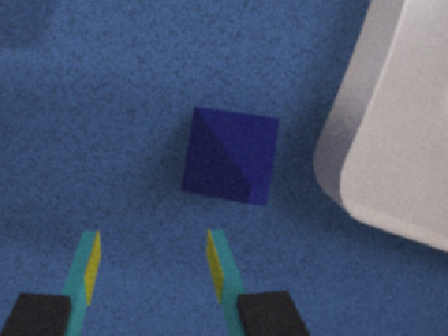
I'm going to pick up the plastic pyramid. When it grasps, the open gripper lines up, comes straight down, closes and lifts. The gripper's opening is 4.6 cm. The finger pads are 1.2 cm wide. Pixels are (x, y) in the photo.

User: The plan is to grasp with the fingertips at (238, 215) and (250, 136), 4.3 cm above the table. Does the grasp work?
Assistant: Yes
